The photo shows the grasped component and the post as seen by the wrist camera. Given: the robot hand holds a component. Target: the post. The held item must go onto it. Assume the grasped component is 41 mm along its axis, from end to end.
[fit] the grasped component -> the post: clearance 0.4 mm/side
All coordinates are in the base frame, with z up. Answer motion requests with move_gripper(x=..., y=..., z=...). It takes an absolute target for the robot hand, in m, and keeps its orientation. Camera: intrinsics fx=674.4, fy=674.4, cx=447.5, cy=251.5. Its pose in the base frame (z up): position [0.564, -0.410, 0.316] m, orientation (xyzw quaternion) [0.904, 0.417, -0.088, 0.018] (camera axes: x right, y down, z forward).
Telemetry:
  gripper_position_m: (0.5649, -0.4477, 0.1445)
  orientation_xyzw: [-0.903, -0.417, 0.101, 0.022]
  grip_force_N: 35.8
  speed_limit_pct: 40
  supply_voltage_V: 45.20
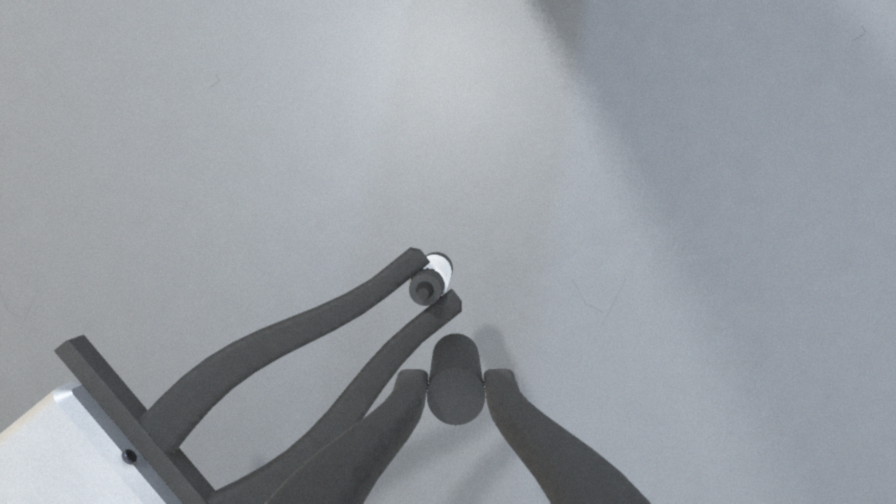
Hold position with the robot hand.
move_gripper(x=0.5649, y=-0.4477, z=0.1445)
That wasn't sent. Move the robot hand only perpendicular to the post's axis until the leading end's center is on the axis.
move_gripper(x=0.5447, y=-0.4427, z=0.1484)
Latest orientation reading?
[-0.903, -0.417, 0.101, 0.022]
